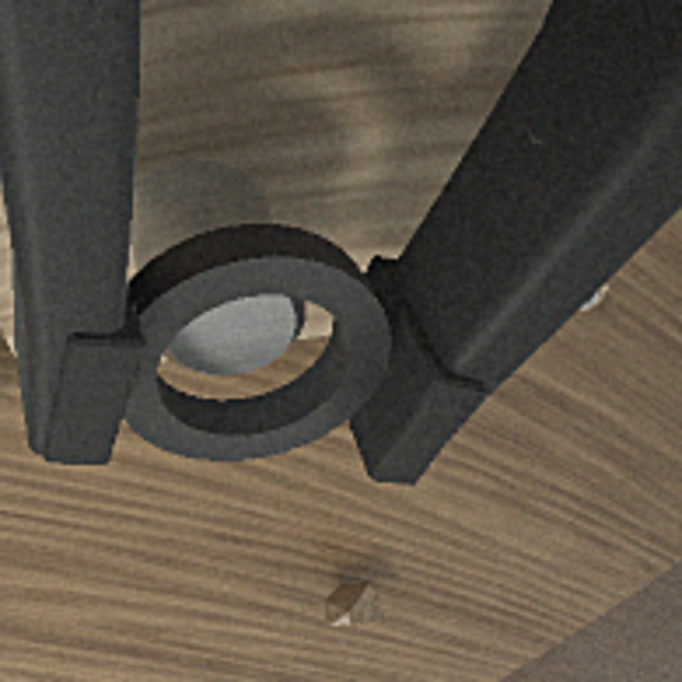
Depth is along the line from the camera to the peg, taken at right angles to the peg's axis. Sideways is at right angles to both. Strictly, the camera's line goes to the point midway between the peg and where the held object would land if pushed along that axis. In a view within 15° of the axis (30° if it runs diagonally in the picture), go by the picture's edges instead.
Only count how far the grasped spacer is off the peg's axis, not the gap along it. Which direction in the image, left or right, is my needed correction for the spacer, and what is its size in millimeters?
Left, 1 mm
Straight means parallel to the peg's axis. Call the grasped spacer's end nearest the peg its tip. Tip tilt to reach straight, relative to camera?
4° away from the camera.
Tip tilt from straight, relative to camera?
4° toward the camera.
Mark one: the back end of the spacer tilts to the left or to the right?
right
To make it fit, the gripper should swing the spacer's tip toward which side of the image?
Right
